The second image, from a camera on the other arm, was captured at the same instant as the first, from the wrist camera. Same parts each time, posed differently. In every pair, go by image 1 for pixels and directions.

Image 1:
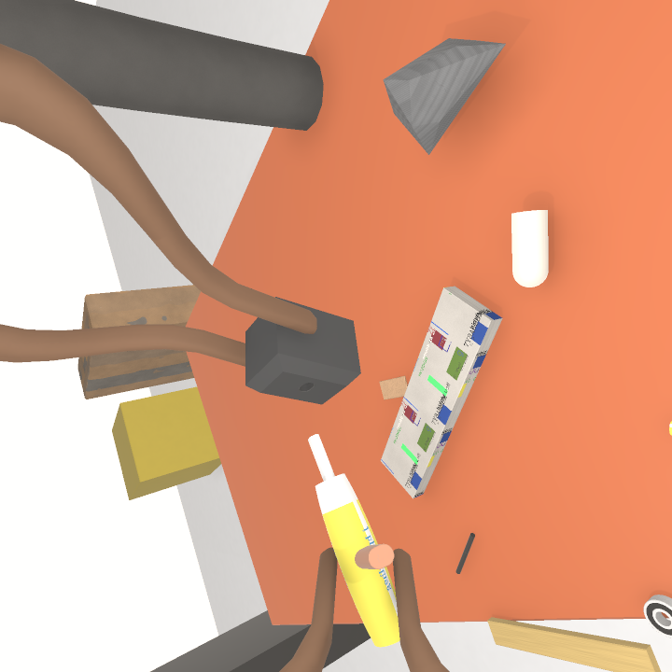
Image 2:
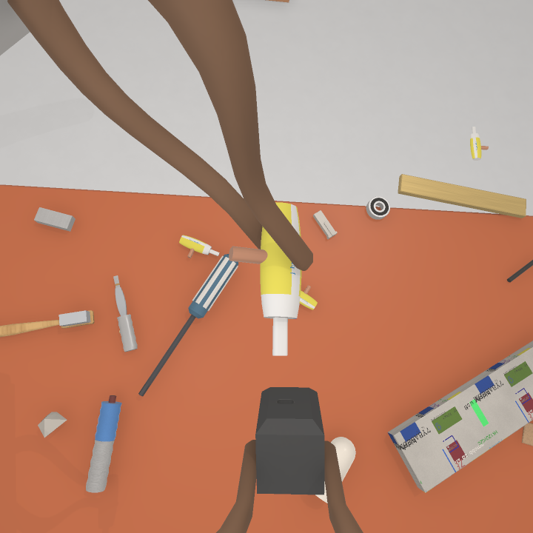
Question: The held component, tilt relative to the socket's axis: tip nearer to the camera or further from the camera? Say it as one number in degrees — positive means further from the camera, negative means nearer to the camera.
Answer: -12.6

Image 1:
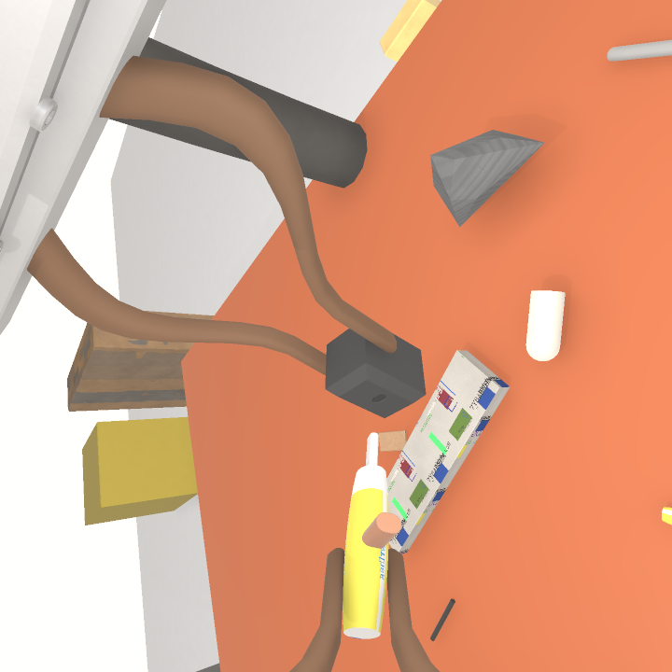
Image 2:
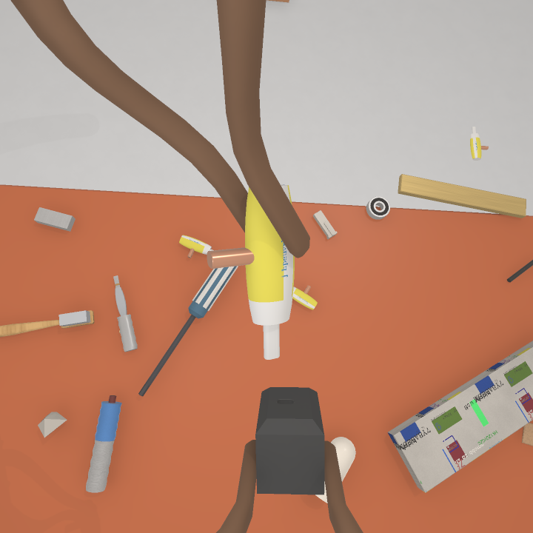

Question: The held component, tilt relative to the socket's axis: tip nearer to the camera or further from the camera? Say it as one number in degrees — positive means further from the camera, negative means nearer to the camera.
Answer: 4.1

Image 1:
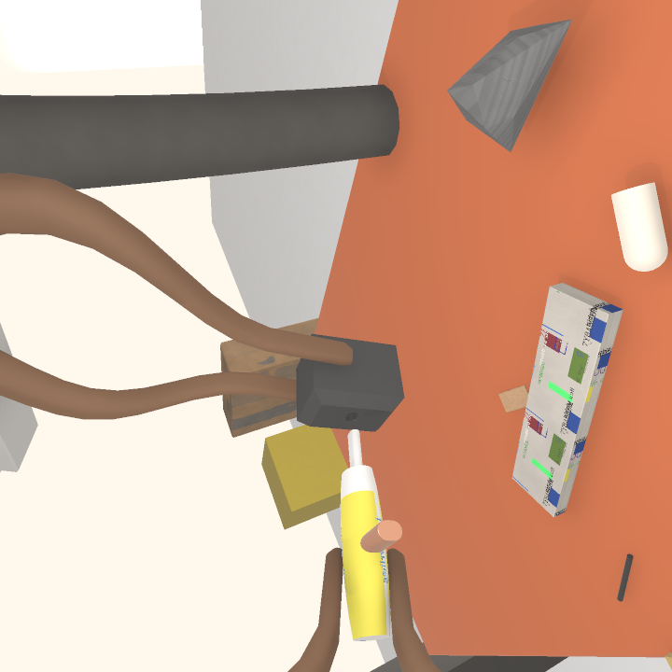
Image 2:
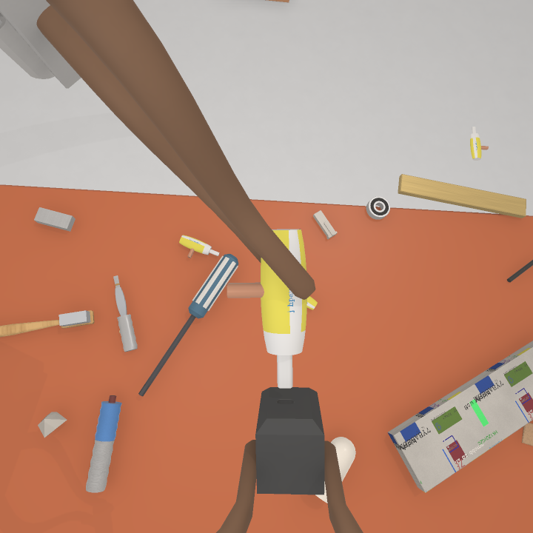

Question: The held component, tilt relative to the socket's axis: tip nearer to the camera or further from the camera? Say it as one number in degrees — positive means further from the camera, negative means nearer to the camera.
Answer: 0.2

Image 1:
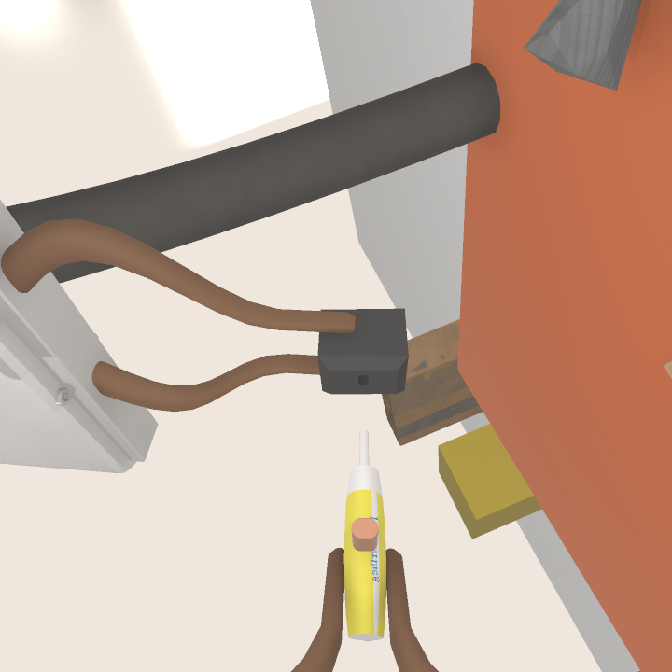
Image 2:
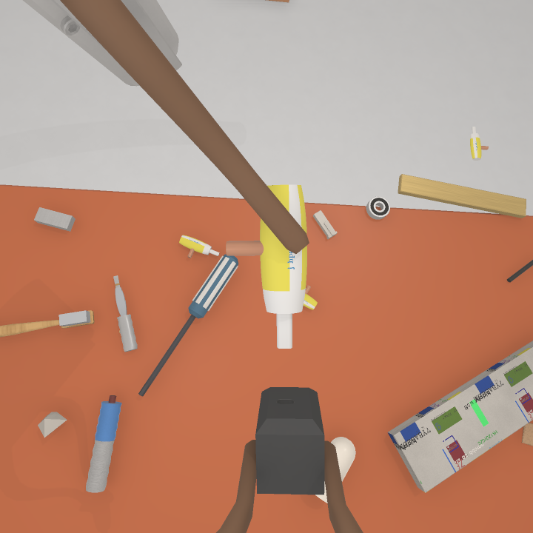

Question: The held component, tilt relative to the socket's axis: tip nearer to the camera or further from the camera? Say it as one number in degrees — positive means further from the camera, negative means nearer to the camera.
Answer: 0.0
